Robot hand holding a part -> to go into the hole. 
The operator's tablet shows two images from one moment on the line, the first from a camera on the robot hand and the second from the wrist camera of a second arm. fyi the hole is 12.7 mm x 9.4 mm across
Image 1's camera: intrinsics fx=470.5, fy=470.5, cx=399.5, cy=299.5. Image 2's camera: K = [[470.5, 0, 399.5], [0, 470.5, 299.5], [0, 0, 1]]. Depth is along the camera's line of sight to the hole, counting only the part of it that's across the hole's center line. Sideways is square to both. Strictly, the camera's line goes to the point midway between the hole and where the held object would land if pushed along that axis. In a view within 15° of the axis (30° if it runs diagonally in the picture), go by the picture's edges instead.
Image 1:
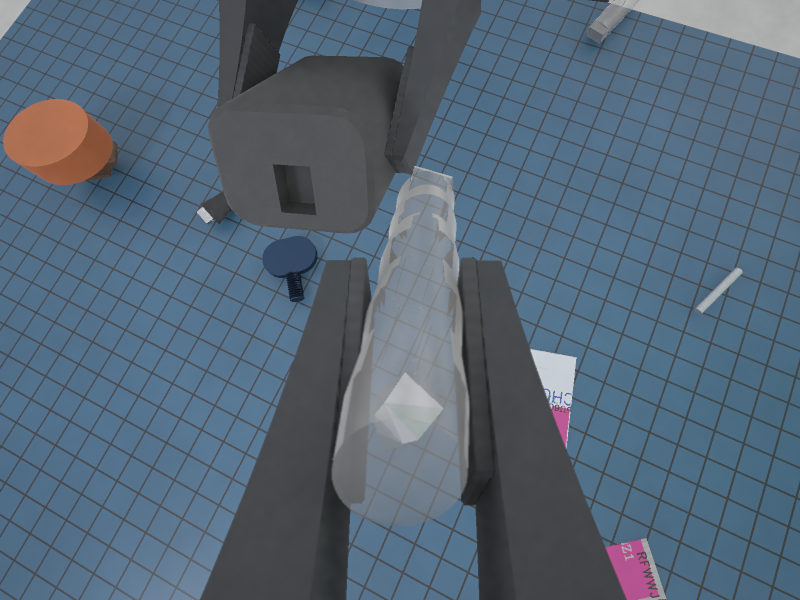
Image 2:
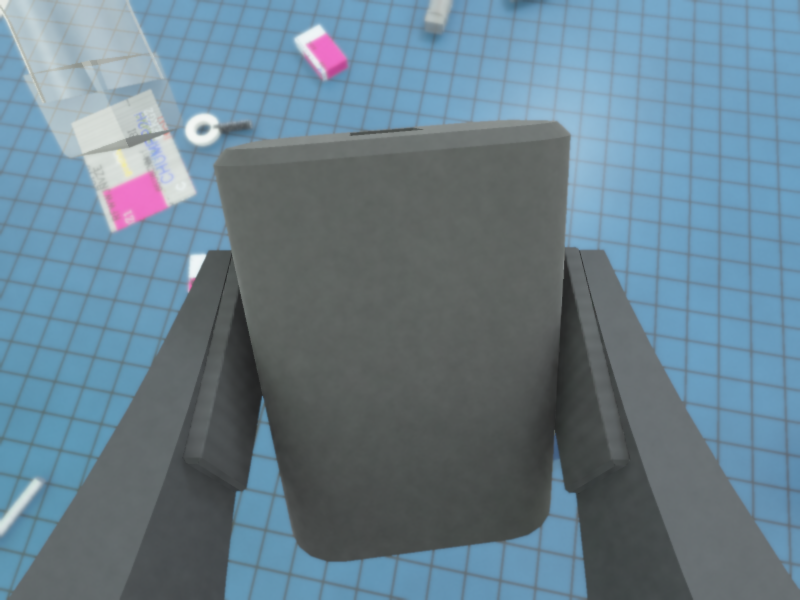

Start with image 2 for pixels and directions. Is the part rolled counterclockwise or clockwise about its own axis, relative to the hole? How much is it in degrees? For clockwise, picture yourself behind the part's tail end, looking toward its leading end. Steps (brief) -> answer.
Across its leading end, its midline runs from (102, 146) to (158, 136)
Matched to the hole, that would run from (98, 148) to (162, 135)
So it's rolled about 15° clockwise
So: 15 deg clockwise
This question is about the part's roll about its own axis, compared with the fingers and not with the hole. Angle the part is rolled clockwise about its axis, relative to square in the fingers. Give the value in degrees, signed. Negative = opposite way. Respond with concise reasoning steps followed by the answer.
Across its leading end, its midline runs from (102, 146) to (158, 136)
Square in the fingers, that would run from (97, 148) to (162, 135)
So it's rolled about 15° clockwise
So: 15
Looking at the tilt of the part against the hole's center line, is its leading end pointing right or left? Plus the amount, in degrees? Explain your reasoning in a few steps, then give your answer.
Leading end at (130, 141)
10 mm back along its center line: (91, 55)
If it were straight, that would be at (106, 54)
The difference has a component of 12.6 px left
At about 9.31 px/mm, that's 12.6 / 9.31 = 1.4 mm
Its tail end leans asin(1.4 / 10) = 8° that way, so its leading end points right
So: 8 deg right
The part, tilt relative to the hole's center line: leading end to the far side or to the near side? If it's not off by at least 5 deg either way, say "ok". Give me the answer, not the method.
Far side
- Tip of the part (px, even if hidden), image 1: (426, 196)
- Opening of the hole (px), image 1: (295, 190)
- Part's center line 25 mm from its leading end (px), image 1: (421, 237)
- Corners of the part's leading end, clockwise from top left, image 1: (415, 166), (451, 177), (436, 223), (402, 214)
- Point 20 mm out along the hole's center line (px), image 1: (261, 230)
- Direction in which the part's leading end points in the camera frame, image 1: [0.08, -0.50, 0.86]
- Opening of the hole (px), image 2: (383, 131)
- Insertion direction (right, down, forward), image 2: [0.08, 0.93, 0.37]
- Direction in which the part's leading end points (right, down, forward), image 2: [0.18, 0.85, 0.49]
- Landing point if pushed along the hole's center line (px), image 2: (133, 152)
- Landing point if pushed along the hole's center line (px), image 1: (426, 193)
